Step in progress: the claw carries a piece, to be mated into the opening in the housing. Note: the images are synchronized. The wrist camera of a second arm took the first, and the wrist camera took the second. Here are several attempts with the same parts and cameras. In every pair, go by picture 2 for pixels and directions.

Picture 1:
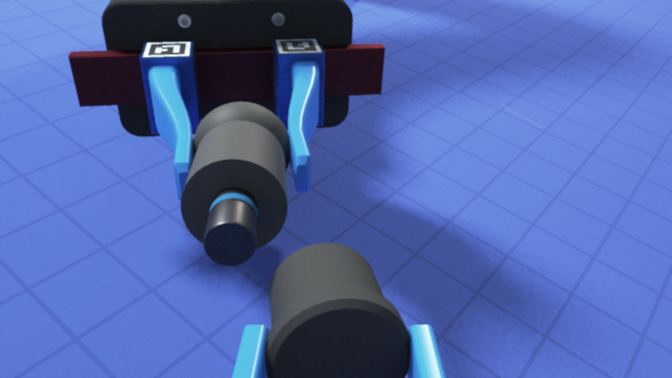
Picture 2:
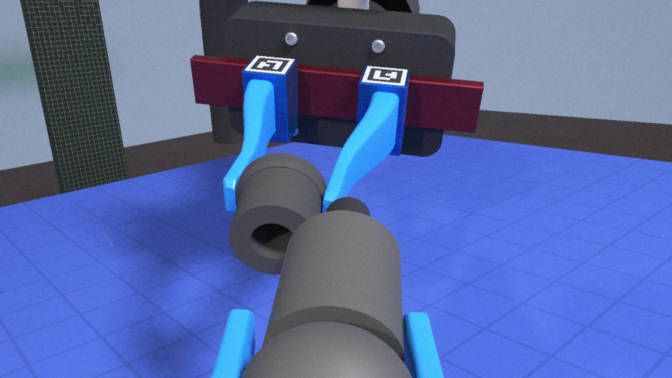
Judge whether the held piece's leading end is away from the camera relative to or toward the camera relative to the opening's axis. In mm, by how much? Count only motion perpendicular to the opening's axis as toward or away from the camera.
Toward, 12.9 mm
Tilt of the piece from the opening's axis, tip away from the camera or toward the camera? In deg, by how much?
Away, 2°
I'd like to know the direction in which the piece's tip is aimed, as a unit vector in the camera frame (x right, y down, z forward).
[0.08, -0.51, 0.86]

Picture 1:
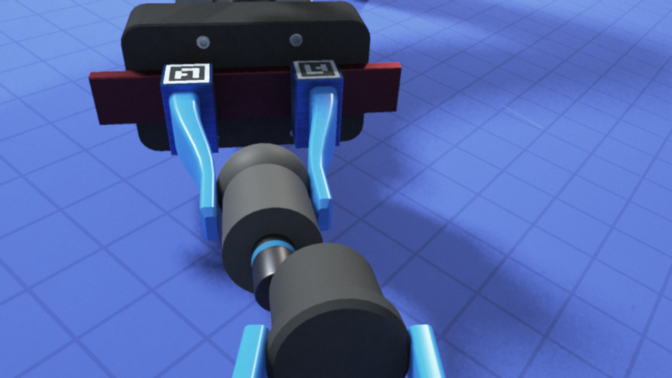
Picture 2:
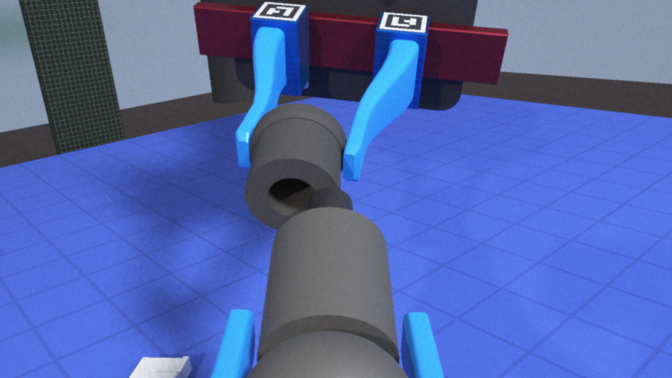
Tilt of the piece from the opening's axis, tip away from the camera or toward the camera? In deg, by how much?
Away, 2°
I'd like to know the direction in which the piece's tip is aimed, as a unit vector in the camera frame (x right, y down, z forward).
[0.00, -0.58, 0.81]

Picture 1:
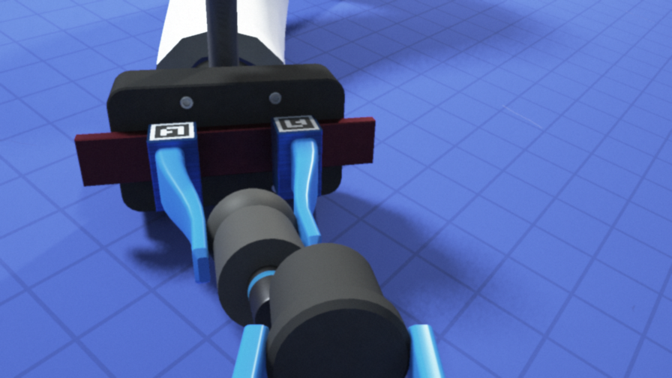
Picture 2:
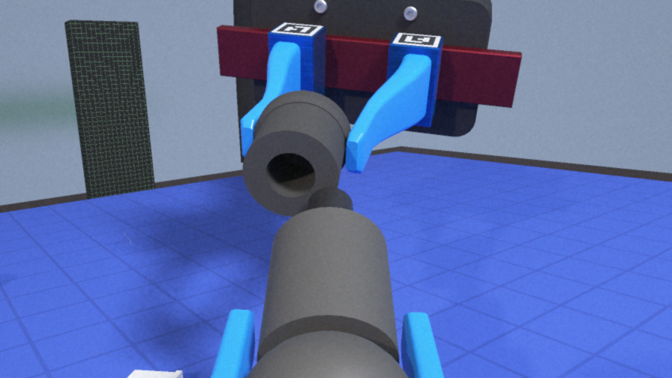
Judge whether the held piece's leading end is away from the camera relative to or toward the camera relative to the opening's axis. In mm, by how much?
Away, 4.3 mm
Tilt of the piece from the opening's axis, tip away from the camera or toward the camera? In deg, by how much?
Toward, 5°
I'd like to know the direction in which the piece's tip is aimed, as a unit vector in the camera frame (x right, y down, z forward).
[0.00, -0.58, 0.81]

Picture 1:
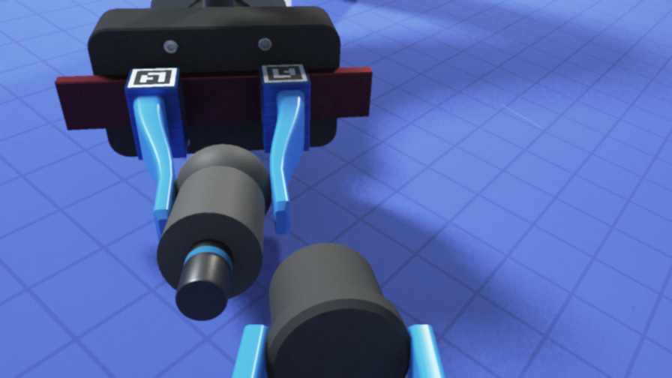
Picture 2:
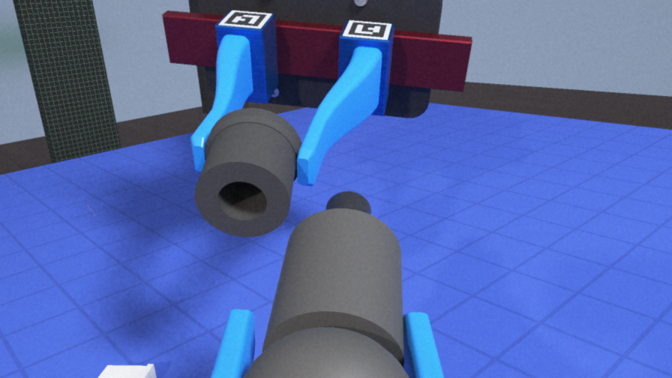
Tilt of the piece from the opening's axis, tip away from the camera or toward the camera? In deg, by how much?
Away, 2°
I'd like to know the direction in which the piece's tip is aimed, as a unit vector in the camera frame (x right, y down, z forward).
[0.08, -0.56, 0.83]
